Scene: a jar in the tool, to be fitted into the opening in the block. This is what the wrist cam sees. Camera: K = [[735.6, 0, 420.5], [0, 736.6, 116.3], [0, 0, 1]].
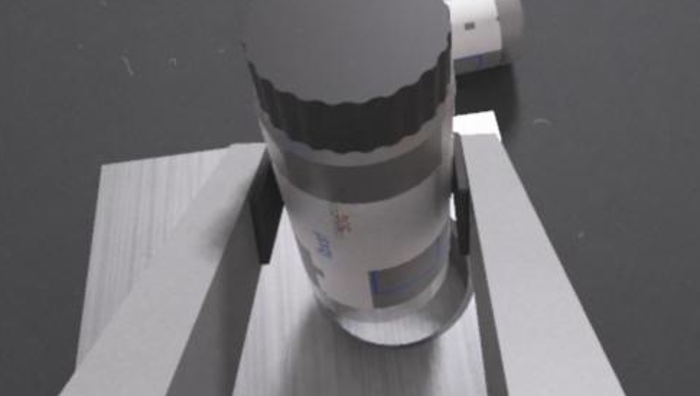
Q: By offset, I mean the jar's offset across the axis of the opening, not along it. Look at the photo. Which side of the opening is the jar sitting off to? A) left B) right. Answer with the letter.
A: A

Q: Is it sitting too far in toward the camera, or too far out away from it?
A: Too far in toward the camera

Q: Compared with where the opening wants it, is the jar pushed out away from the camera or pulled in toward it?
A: Pulled in

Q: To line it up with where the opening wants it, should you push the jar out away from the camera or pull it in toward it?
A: Push out
